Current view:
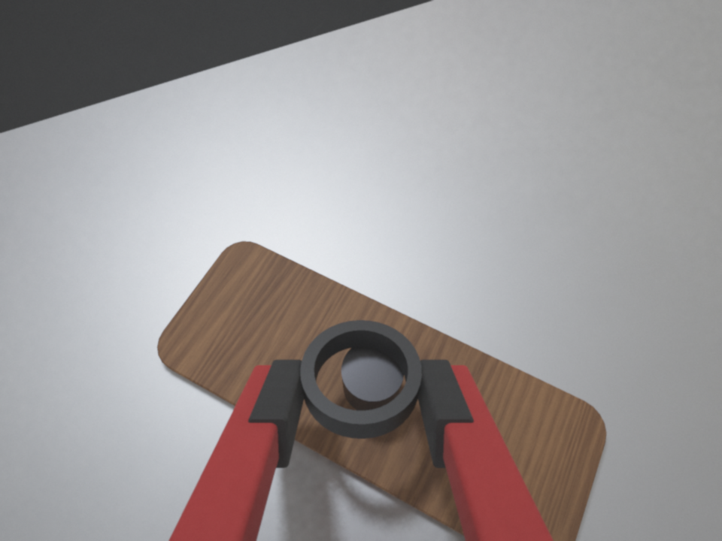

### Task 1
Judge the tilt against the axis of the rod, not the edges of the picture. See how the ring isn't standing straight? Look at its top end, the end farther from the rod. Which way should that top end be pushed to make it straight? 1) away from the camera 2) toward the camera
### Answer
2
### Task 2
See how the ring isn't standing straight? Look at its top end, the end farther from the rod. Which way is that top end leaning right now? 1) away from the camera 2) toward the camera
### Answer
1
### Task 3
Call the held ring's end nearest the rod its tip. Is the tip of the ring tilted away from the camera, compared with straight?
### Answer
No
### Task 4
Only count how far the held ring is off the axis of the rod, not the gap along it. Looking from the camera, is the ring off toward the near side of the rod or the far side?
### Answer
Near side
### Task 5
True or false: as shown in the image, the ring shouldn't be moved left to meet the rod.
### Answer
True
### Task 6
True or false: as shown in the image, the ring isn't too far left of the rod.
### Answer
False
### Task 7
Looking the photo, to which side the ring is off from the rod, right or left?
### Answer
Left
